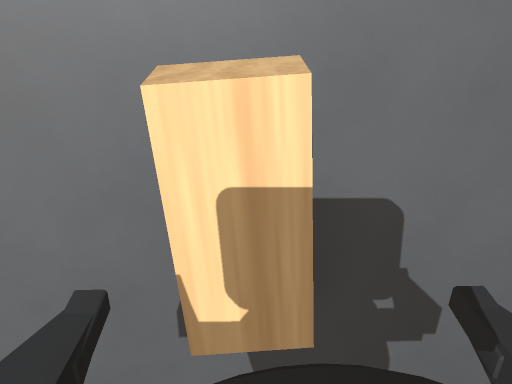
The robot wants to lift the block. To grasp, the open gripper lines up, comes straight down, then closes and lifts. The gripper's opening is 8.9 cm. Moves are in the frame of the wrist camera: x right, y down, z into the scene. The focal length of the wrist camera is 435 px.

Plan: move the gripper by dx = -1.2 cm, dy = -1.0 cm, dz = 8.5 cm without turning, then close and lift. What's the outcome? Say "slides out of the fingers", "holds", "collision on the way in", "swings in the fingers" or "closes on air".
holds

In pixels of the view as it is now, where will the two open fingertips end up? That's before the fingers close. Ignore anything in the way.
[147, 231] and [342, 230]
